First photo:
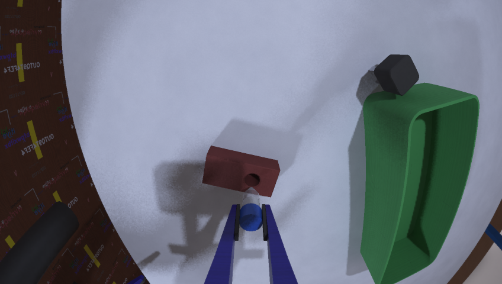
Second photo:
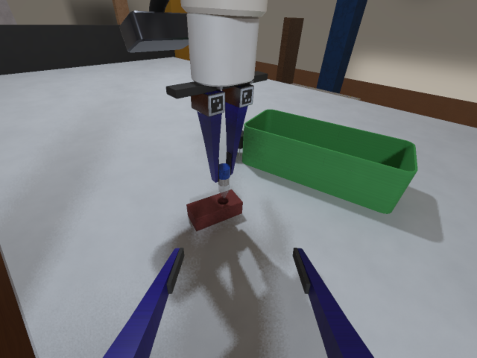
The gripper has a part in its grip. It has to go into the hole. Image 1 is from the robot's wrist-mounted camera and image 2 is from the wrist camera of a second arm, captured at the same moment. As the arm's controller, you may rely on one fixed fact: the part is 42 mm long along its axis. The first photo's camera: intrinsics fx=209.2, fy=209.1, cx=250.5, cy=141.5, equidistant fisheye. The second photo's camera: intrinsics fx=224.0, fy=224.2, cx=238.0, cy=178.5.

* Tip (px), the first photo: [251, 188]
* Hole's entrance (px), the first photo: [252, 180]
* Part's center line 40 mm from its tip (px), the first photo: [250, 221]
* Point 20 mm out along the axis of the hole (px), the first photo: [252, 194]
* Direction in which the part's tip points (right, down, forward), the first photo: [0.01, -0.33, 0.94]
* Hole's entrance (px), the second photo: [223, 200]
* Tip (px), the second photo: [224, 197]
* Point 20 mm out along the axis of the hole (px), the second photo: [223, 187]
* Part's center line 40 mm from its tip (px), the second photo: [223, 168]
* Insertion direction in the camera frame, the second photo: [-0.04, 0.80, 0.60]
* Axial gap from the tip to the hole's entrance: 8 mm
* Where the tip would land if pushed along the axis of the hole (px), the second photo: [224, 201]
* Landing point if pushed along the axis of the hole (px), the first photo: [251, 183]

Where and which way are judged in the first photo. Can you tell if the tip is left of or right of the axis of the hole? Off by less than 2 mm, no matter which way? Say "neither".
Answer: neither

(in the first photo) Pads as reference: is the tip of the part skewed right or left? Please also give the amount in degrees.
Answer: 0°

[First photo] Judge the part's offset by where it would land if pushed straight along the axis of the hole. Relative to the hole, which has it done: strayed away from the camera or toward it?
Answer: away

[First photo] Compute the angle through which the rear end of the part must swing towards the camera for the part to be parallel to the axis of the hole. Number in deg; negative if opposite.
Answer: -2

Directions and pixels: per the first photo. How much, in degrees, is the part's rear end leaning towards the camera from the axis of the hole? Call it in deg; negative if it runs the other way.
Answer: 2
